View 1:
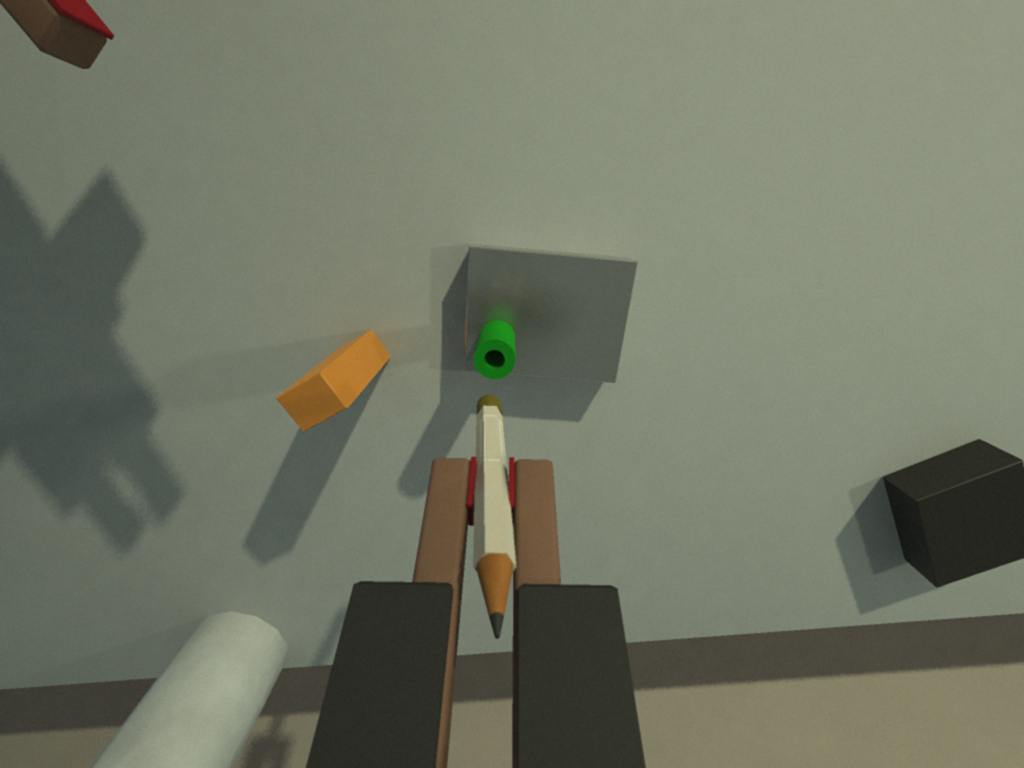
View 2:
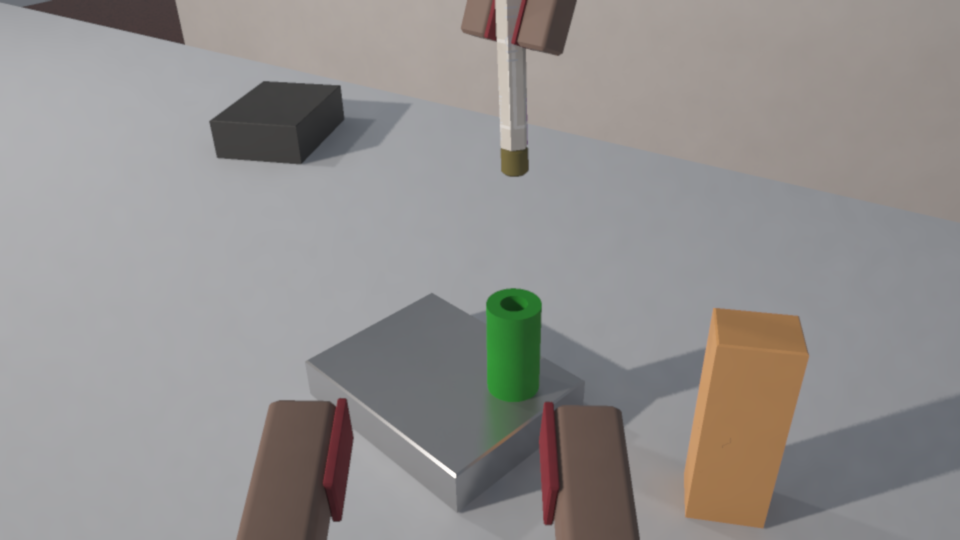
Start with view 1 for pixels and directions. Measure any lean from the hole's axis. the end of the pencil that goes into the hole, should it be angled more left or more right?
right
